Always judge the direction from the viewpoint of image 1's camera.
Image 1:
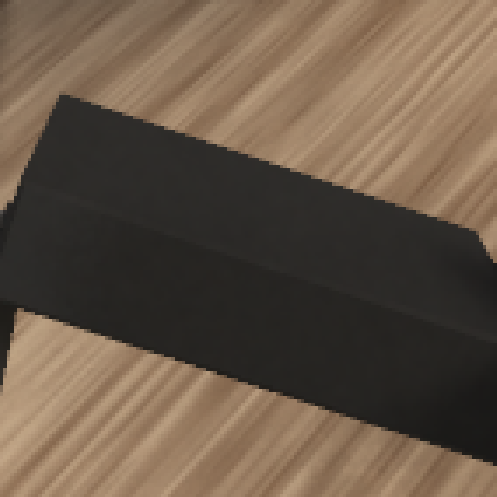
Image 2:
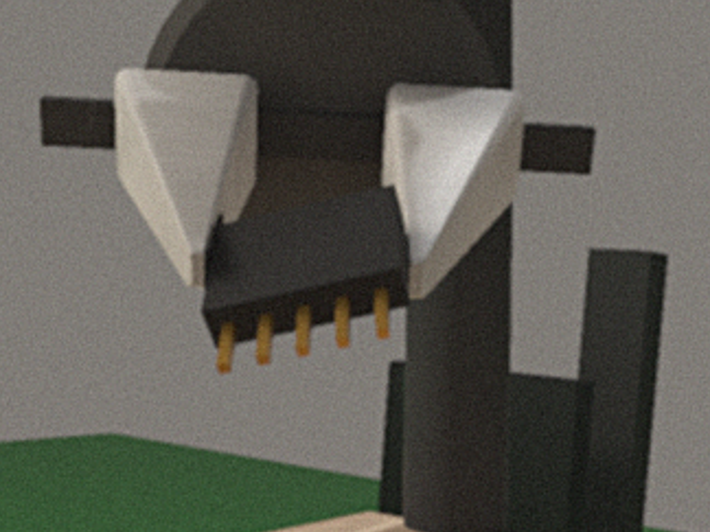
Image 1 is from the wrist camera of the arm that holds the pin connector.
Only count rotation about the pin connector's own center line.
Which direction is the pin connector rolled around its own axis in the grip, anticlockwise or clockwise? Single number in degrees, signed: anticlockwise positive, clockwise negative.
-17.7

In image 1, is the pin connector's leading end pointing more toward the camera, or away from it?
Away

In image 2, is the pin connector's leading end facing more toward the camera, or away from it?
Toward

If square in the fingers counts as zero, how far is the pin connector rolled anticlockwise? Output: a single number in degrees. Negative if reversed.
-17.7
